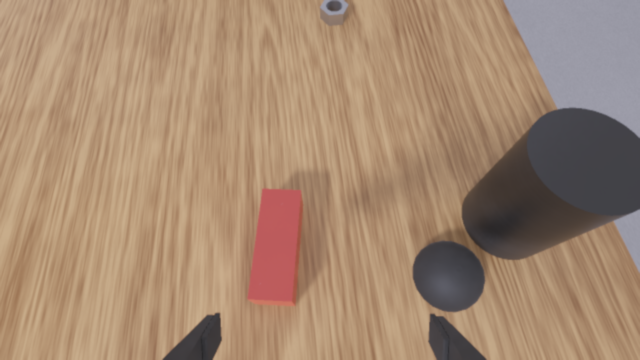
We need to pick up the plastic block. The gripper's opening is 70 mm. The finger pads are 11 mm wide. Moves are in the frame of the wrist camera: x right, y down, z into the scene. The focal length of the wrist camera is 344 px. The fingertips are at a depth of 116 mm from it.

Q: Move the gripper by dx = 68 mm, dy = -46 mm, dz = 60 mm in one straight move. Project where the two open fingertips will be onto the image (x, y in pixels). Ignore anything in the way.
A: (386, 188) and (524, 188)

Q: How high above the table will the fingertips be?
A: 30 mm

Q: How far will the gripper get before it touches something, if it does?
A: About 69 mm
